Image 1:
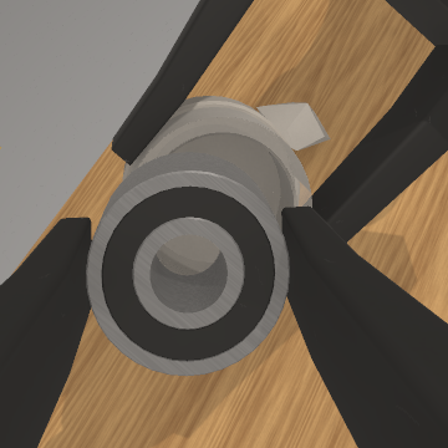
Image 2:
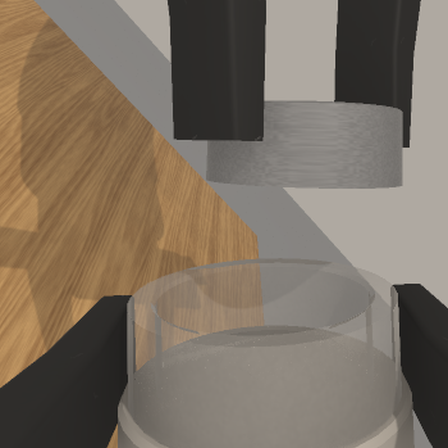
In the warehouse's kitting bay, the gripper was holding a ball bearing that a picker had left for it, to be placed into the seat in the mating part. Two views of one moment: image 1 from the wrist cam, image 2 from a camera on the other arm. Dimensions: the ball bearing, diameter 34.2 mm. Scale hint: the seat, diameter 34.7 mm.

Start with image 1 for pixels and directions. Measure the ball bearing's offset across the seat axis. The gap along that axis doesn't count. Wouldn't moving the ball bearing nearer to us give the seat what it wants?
No
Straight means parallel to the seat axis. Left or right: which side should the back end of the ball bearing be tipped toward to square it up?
Right
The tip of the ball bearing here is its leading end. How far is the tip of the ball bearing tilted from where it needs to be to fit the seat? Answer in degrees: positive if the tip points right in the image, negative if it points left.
+4°
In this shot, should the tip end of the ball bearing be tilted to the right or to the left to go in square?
It should be tilted to the left.
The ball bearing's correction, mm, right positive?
8.3 mm
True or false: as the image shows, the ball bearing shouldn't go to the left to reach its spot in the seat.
True
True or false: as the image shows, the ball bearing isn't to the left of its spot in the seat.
False
